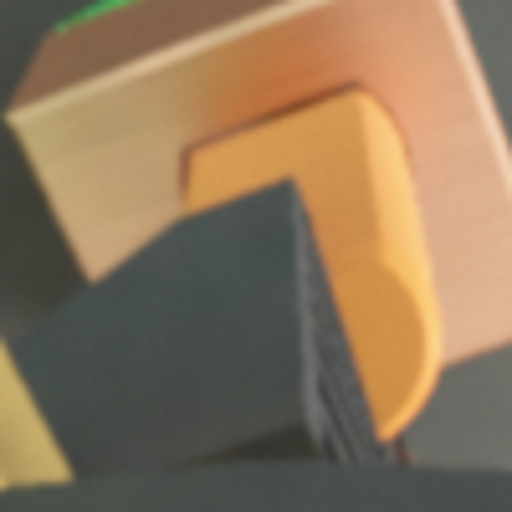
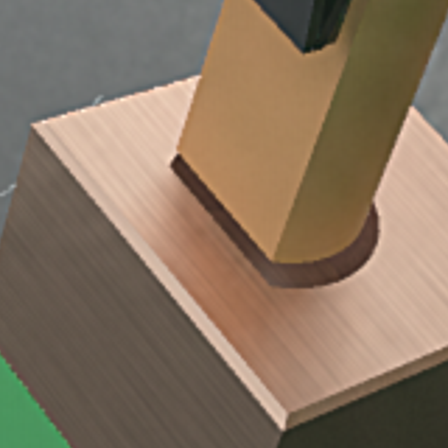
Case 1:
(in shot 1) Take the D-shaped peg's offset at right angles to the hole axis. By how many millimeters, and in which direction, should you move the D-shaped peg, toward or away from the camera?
1.0 mm away from the camera

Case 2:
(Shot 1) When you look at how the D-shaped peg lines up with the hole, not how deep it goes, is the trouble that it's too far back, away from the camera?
No
